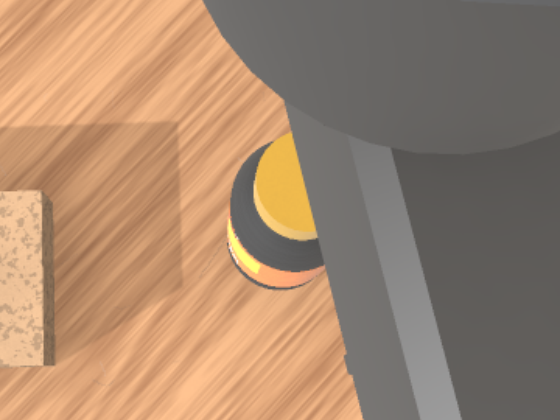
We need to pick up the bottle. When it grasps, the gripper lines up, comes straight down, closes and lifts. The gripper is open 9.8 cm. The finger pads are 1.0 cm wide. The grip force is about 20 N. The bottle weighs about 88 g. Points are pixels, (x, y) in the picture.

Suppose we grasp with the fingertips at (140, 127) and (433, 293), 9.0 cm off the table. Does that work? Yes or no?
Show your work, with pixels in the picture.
Way in: clear.
The fingers overlap it by 2.3 cm from their tips.
Width at the pads: 3.0 cm
Once gripped, the pads press on it about 25° from head-on.
Weight: about 88 g
Center of mass: (290, 216), 0.6 cm horizontally from the middle of where it's gripped
The pads can hold that.
Answer: Yes
